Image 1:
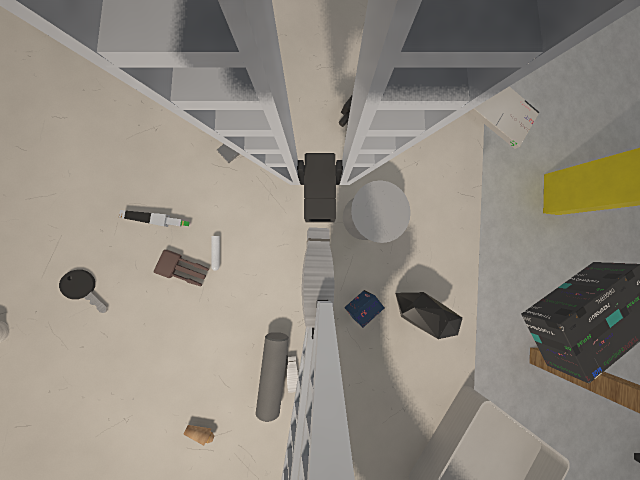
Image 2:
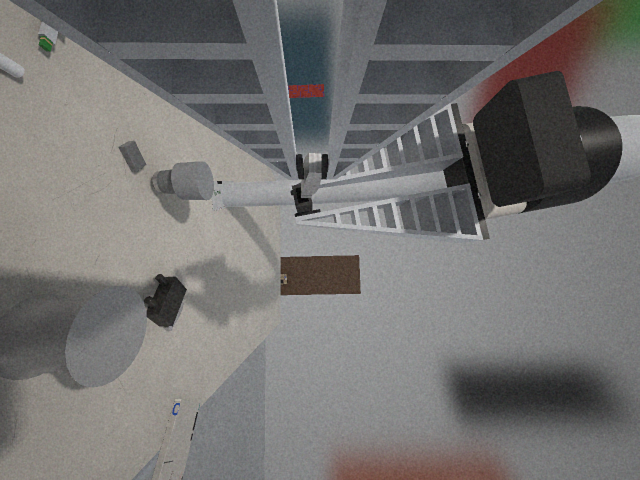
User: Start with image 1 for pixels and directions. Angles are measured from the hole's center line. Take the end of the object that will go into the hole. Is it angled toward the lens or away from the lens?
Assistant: Away from the lens
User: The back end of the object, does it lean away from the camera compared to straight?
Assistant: No
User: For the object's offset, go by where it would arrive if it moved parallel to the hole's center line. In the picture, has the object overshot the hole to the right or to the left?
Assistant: It has overshot to the left.
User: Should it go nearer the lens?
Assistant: No
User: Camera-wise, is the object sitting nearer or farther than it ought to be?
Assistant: nearer
